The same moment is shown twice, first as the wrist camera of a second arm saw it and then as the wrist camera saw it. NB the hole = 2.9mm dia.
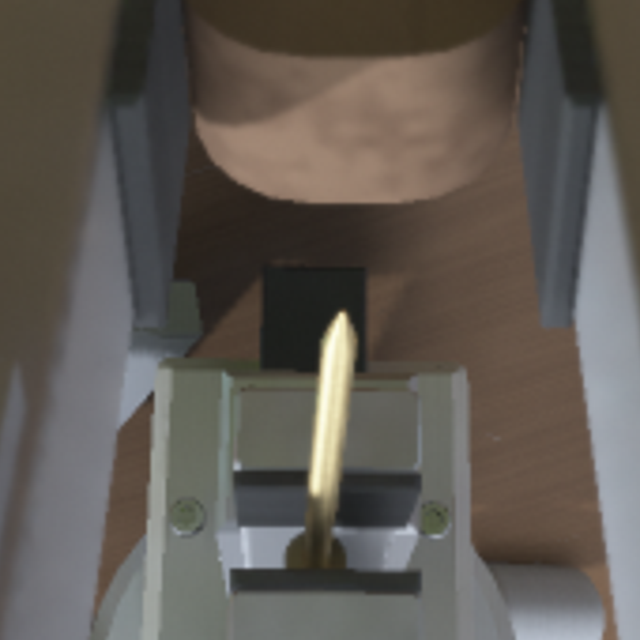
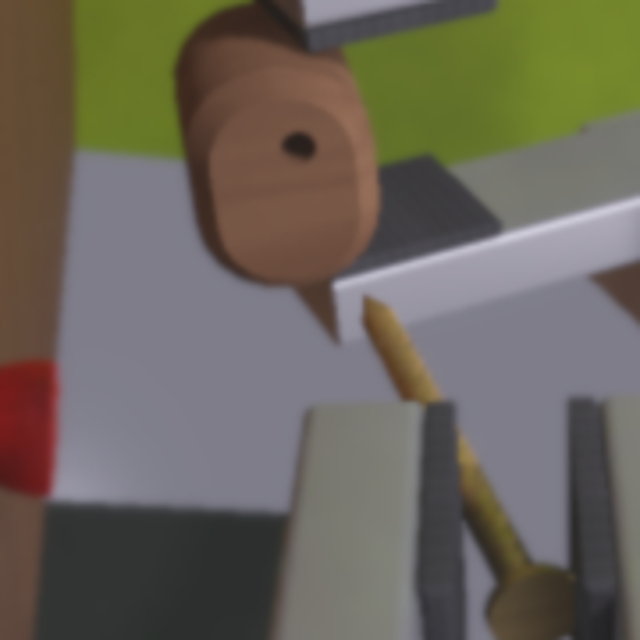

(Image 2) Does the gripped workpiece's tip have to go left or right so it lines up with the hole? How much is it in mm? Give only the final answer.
left, 1.8 mm
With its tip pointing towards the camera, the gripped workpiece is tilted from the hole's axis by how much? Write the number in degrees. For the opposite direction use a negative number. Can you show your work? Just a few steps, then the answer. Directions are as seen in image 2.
Tip at (365, 296)
30 mm back along its center line: (485, 518)
If it were straight, that would be at (444, 553)
The difference has a component of 19.9 px closer to the camera
At about 12.64 px/mm, that's 19.9 / 12.64 = 1.6 mm
Its tail end leans asin(1.6 / 30) = 3° that way, so its tip points farther from the camera
So: -3
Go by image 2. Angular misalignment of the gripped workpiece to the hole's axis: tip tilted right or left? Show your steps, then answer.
Tip at (365, 296)
30 mm back along its center line: (485, 518)
If it were straight, that would be at (444, 553)
The difference has a component of 49.3 px right
At about 16.73 px/mm, that's 49.3 / 16.73 = 2.9 mm
Its tail end leans asin(2.9 / 30) = 6° that way, so its tip points left
So: left
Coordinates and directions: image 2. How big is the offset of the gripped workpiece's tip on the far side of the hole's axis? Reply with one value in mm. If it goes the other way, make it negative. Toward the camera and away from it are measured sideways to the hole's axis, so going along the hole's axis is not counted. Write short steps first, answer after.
Image 2: tip at (365, 296), hole at (298, 148)
Image 1: tip at (343, 311), hole at (292, 132)
Let g be the gap along the axis, d the offset away from image 2's camera, and s the offset to the right in image 2
s ≈ 1.8 mm
In image 2 it looks 11.4 mm out along the axis: 0.45 g + 0.9 d - 0.01 s = 11.4
In image 1 it looks 12.8 mm out along the axis: 0.58 g + 0.18 d + 0.8 s = 12.8
Solving: g = 18.5 mm, d = 3.4 mm
So: +3.4
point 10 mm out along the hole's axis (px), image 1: (297, 217)
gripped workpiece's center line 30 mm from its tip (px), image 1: (320, 512)
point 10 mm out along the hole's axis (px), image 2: (315, 206)
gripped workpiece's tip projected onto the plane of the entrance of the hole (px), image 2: (330, 179)
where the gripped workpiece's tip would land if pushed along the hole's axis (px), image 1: (341, 162)
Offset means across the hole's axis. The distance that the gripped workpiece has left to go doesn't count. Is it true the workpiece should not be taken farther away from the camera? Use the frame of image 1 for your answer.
No
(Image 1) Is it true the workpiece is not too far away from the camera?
Yes
